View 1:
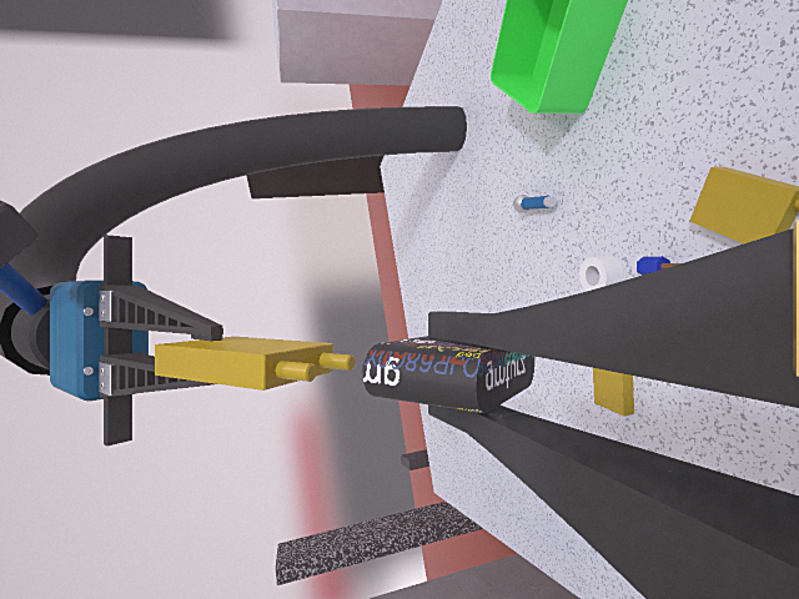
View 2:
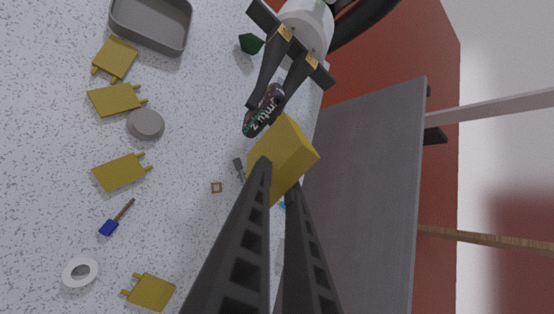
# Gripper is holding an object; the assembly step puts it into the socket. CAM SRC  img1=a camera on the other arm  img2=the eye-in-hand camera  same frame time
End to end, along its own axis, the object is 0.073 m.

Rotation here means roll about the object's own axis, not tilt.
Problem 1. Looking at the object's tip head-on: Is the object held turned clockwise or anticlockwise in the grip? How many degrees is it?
0°

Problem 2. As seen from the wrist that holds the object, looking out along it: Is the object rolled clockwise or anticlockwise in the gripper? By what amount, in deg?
0°

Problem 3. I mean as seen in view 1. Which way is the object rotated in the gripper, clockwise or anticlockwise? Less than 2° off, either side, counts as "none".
none
